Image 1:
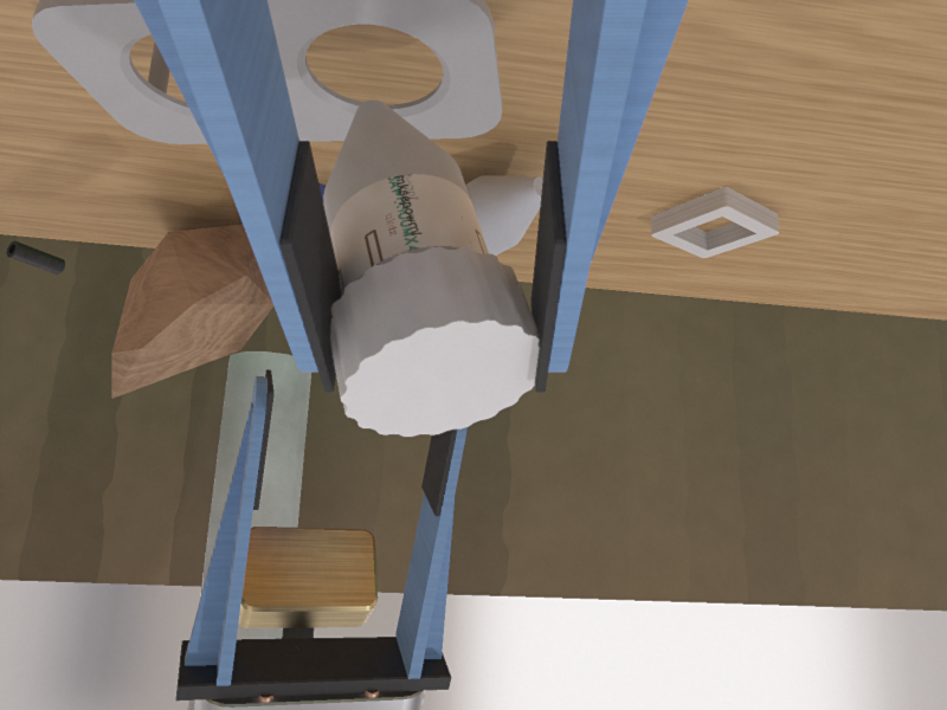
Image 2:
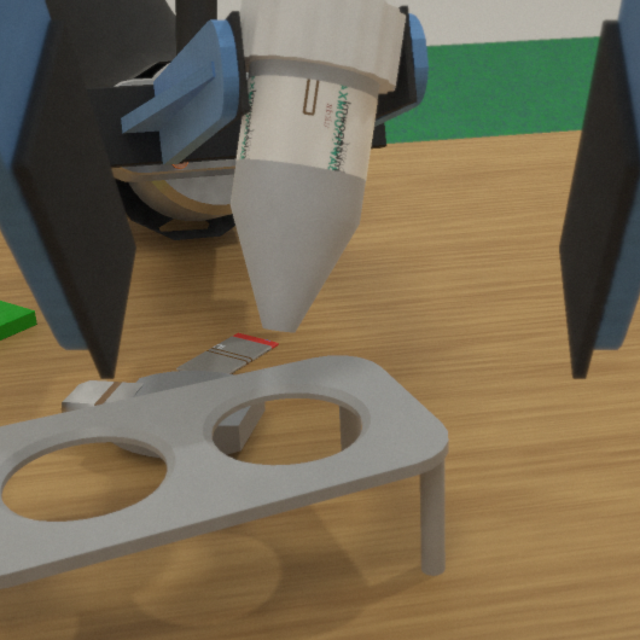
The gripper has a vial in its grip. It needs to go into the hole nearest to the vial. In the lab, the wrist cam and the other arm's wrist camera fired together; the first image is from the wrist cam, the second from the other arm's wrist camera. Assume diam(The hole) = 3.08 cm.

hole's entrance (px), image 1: (374, 75)
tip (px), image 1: (372, 113)
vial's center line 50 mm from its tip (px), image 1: (423, 301)
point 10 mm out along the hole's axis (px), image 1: (371, 115)
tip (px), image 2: (279, 330)
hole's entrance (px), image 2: (287, 421)
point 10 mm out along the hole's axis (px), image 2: (284, 377)
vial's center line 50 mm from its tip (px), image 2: (313, 88)
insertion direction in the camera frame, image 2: [0.02, 0.91, 0.40]
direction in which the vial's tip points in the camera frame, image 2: [-0.14, 0.99, 0.03]
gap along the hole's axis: 15.9 mm
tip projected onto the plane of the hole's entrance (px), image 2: (283, 398)
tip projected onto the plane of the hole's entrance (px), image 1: (377, 46)

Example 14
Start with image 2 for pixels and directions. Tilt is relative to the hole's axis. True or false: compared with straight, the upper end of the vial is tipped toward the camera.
False

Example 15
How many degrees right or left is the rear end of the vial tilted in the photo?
12° right.

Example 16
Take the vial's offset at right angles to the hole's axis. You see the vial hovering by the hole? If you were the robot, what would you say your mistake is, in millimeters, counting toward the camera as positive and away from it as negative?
-10.2 mm

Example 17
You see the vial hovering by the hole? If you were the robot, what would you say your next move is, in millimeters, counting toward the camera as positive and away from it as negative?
+10.2 mm

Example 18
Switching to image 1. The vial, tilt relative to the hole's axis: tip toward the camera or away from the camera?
away

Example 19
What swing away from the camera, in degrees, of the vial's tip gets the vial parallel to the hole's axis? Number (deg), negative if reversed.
-20
